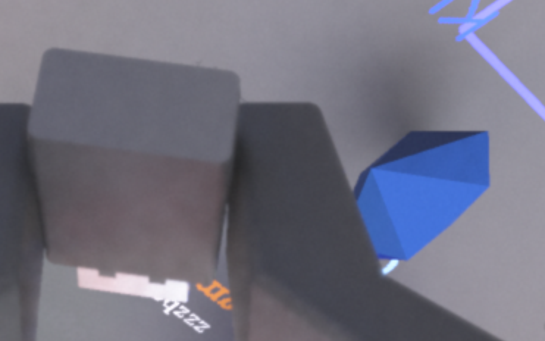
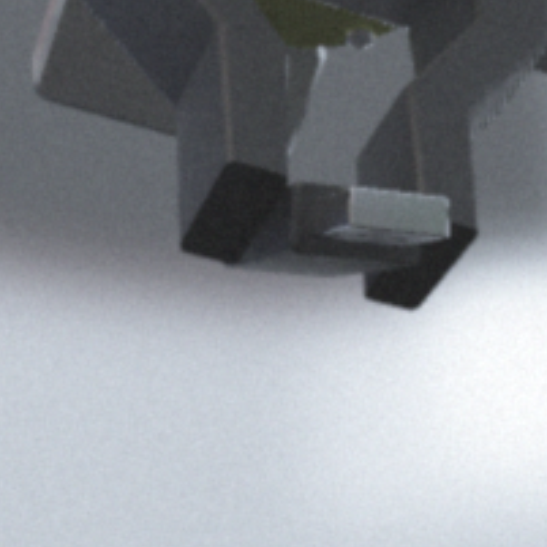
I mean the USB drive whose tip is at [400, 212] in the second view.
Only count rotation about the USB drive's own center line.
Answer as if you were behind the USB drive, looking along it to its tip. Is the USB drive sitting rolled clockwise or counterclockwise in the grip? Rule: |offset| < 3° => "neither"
Clockwise
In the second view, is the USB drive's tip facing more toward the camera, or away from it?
Toward
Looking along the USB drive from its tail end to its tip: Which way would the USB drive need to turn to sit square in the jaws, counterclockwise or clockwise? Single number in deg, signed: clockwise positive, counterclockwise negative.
-9
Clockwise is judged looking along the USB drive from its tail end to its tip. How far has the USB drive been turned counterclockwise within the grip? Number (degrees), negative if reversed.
-9
